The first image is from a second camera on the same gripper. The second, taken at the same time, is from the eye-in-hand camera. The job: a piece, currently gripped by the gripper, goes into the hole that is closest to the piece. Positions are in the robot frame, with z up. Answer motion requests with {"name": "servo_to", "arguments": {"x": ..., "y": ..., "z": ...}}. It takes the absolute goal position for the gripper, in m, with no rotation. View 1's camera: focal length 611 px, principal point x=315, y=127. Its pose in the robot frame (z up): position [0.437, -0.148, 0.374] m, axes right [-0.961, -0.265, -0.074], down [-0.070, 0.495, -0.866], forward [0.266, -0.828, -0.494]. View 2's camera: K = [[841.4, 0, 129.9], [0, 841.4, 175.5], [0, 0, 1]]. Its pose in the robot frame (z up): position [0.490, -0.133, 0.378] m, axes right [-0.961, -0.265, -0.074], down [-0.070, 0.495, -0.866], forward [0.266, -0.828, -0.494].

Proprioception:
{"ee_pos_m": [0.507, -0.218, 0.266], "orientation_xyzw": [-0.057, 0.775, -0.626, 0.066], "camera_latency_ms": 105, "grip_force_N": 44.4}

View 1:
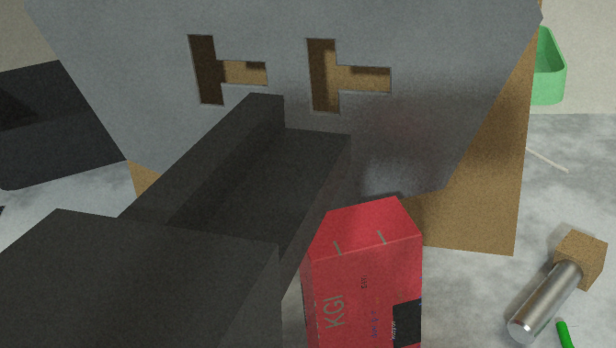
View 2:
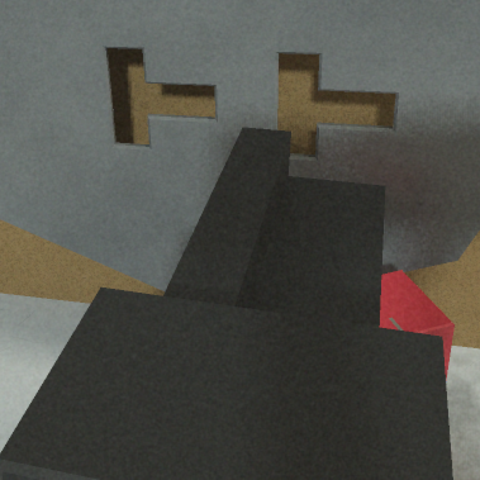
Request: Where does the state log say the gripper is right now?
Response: [0.507, -0.218, 0.266]
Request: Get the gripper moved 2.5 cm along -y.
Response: {"name": "servo_to", "arguments": {"x": 0.507, "y": -0.243, "z": 0.266}}
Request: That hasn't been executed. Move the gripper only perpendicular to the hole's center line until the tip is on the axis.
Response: {"name": "servo_to", "arguments": {"x": 0.504, "y": -0.218, "z": 0.261}}
